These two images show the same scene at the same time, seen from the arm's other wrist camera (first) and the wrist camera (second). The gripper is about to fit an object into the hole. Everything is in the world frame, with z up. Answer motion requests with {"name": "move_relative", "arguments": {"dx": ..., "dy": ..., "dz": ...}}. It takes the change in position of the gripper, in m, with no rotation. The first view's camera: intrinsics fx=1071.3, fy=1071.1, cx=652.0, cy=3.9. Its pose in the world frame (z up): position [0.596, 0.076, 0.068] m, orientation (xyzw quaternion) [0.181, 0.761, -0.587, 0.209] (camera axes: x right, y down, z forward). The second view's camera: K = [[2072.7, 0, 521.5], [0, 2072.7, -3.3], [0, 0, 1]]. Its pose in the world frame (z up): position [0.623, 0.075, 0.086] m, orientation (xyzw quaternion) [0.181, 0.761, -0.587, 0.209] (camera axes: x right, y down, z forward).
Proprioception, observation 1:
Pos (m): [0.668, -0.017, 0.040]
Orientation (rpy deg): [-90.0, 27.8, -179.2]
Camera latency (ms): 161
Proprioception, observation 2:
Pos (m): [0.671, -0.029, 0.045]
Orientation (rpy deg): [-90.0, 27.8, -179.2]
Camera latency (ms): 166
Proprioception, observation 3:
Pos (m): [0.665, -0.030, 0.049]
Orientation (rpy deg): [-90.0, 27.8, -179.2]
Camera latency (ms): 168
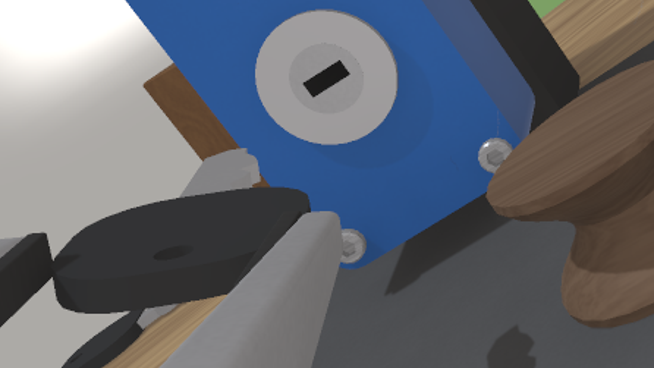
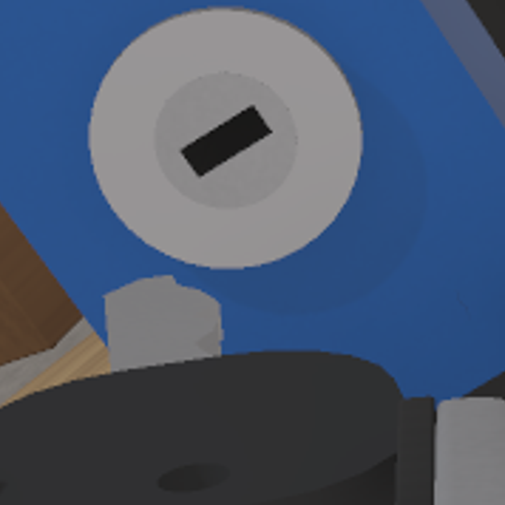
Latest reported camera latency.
168 ms
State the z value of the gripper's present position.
0.049
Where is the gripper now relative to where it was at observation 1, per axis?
[-0.003, -0.013, 0.009]
